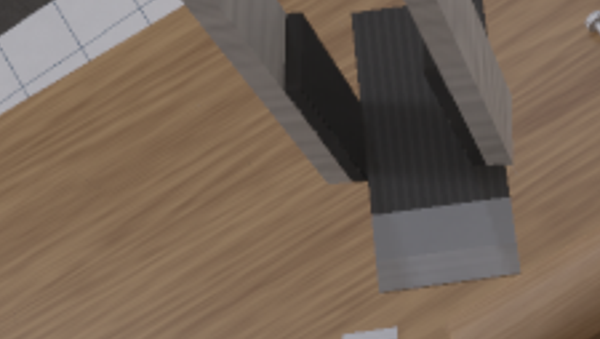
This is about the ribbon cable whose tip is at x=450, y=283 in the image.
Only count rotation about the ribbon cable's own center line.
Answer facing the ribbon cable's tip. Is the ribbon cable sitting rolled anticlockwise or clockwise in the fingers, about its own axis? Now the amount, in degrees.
8 degrees clockwise
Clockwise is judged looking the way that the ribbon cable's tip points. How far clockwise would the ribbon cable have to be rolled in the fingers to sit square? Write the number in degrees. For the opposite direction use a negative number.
8
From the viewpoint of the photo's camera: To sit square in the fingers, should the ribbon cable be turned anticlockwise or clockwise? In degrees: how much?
8 degrees anticlockwise
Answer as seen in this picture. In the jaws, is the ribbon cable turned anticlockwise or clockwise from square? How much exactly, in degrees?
8 degrees clockwise
